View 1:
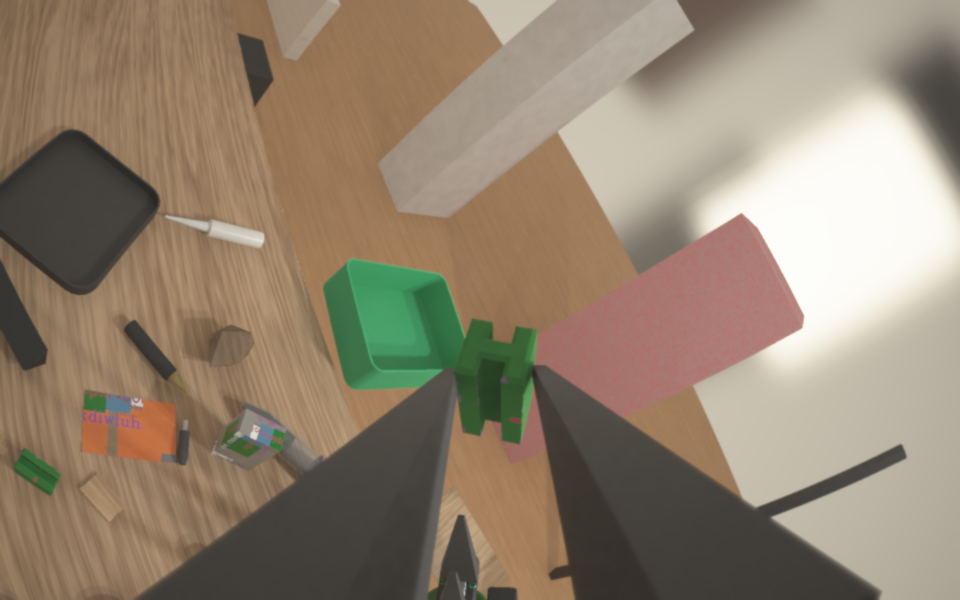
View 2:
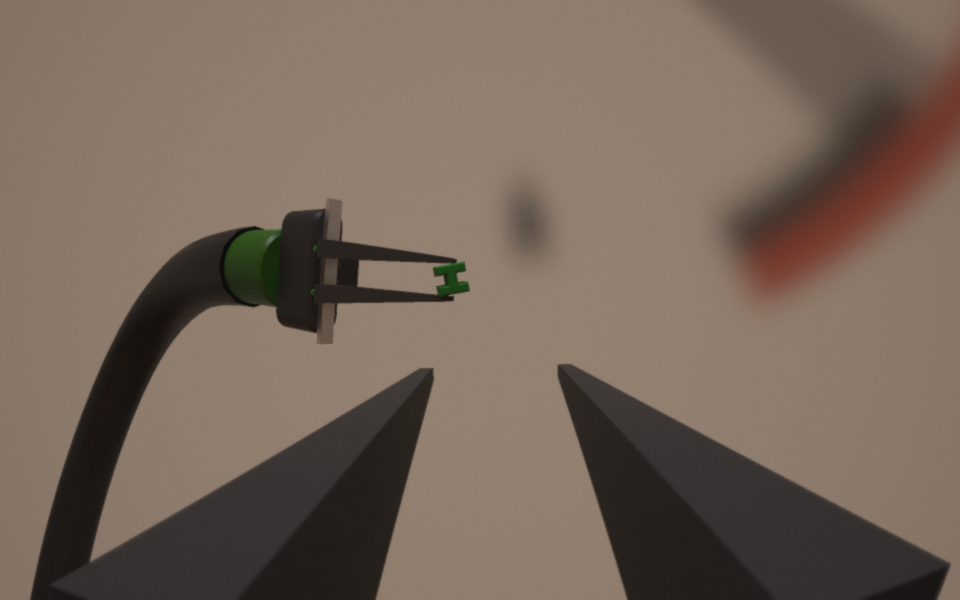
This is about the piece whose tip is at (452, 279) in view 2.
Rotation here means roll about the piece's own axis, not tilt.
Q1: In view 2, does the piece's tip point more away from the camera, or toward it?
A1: toward
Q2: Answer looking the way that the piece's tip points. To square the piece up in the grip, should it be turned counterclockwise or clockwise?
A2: counterclockwise
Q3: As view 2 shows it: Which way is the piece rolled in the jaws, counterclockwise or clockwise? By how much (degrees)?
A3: counterclockwise, 15°
